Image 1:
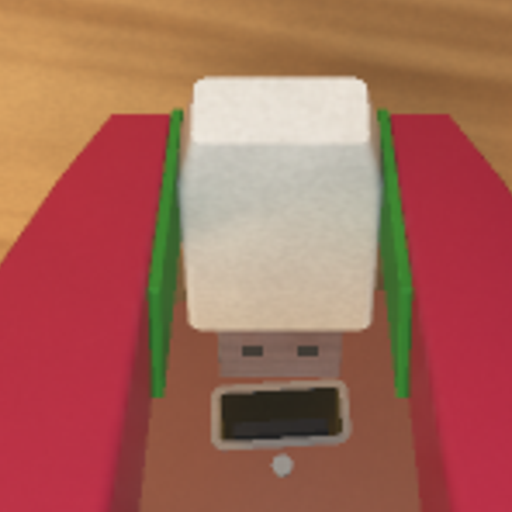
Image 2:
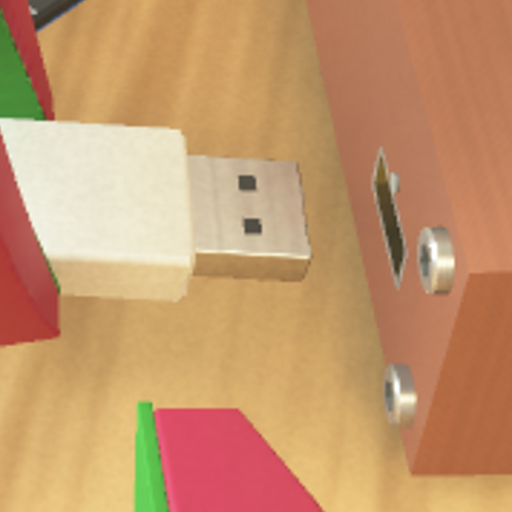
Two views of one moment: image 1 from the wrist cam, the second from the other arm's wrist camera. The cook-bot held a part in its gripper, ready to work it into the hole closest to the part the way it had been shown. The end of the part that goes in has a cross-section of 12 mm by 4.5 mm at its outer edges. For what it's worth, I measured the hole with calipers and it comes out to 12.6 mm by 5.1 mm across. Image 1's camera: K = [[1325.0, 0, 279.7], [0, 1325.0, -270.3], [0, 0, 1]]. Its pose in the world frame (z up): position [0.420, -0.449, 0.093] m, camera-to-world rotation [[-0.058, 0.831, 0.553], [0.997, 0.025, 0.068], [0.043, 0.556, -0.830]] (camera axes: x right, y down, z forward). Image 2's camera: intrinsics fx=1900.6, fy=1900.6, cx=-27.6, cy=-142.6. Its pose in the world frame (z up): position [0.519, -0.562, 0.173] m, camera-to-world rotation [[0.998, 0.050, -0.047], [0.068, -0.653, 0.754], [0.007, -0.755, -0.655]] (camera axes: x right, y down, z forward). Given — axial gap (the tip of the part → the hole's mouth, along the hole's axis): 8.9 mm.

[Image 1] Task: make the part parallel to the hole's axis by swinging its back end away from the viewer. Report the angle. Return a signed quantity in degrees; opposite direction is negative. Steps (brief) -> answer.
Tip at (280, 356)
30 mm back along its center line: (280, 185)
If it were straight, that would be at (268, 162)
The difference has a component of 23.6 px toward the viewer
At about 9.63 px/mm, that's 23.6 / 9.63 = 2.5 mm
Its back end leans asin(2.5 / 30) = 5° that way, so its tip points away from the viewer
Answer: +5

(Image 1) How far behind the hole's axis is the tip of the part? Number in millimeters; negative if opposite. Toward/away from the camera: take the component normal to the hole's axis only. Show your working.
Image 1: tip at (280, 356), hole at (280, 414)
Image 2: tip at (300, 221), hole at (389, 216)
Let g be the gap along the axis, d the offset away from image 1's camera, and s the offset to the right in image 1
s ≈ 0.4 mm
In image 1 it looks 5.1 mm out along the axis: 0.48 g + 0.88 d = 5.1
In image 2 it looks 8.8 mm out along the axis: 0.97 g + 0.18 d + 0.15 s = 8.8
Solving: g = 8.8 mm, d = 1.0 mm
Answer: +1.0
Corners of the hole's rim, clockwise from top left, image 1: (219, 394), (338, 386), (342, 434), (219, 442)
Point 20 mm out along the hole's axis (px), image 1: (272, 299)
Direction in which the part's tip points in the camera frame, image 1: [0.00, 0.78, 0.62]
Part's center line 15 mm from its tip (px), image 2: (155, 212)
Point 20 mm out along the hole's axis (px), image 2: (193, 219)
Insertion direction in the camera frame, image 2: [1.00, -0.01, 0.02]
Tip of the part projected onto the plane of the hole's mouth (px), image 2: (387, 220)
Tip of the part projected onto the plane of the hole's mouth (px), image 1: (283, 404)
